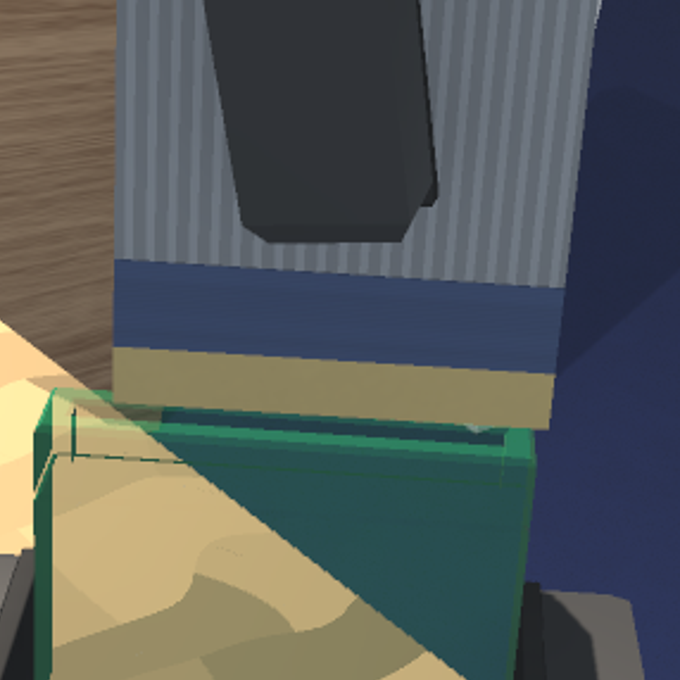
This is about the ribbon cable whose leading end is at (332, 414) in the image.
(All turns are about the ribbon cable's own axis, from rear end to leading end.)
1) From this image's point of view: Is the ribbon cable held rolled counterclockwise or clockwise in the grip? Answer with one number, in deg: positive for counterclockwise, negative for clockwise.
12

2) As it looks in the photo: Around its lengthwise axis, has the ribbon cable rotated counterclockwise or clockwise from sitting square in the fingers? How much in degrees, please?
12 deg counterclockwise

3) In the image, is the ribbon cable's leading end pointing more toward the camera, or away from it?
away

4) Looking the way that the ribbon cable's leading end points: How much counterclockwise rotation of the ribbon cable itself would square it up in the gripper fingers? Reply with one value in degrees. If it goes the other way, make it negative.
-12

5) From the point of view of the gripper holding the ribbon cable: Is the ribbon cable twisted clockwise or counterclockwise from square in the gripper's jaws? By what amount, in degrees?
12 deg counterclockwise
